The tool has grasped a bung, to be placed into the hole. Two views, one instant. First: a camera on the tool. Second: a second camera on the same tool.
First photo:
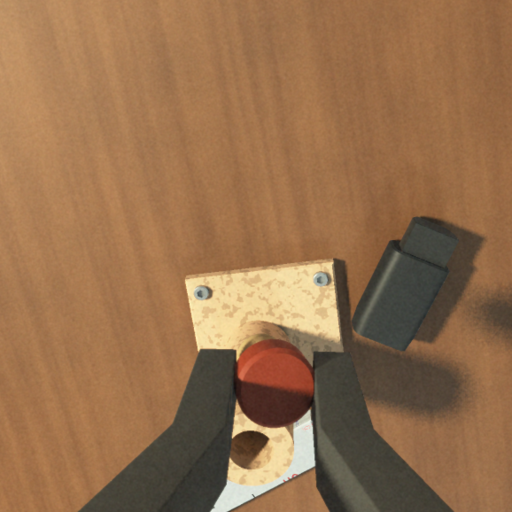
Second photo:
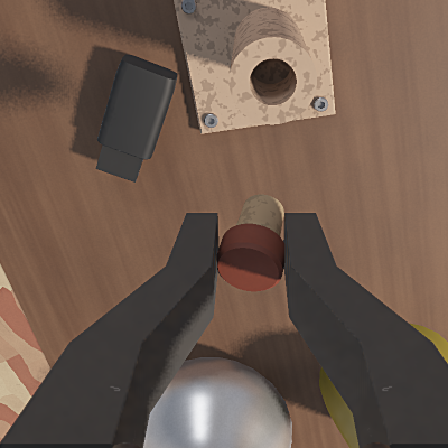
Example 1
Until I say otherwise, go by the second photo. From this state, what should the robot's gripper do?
Swing the bung's back end 11° to the right and 12° toward the viewer, pivoting on its tip. Move the bung 5.5 mm to the right and 36.6 mm toward the viewer. Then push it straight in.
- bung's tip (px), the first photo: [260, 356]
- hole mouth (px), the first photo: [251, 450]
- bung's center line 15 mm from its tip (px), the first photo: [269, 374]
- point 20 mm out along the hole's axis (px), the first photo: [247, 498]
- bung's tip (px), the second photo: [263, 210]
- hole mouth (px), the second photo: [272, 82]
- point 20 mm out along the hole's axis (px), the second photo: [275, 102]
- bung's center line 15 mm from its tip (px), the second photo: [254, 243]
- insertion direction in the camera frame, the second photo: [0.00, -0.46, 0.89]
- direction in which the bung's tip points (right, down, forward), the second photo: [0.18, -0.64, 0.75]
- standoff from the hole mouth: 9.8 mm
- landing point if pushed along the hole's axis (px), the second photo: [263, 196]
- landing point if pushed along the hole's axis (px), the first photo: [261, 339]

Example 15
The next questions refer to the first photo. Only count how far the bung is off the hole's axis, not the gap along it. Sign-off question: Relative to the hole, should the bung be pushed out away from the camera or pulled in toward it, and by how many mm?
Out away from the camera, 37.0 mm

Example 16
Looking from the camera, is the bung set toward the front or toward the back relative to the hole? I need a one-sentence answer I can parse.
It is set toward the front.
